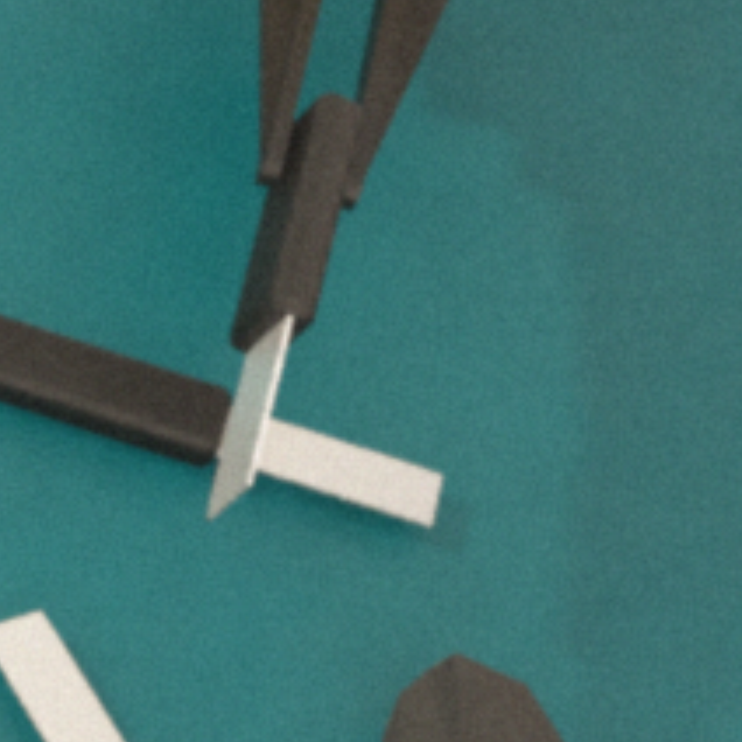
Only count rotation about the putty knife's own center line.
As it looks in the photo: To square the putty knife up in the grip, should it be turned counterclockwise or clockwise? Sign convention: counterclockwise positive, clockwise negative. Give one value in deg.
16
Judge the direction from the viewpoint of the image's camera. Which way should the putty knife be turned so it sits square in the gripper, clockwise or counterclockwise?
counterclockwise
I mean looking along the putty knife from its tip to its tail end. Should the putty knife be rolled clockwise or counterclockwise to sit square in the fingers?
counterclockwise
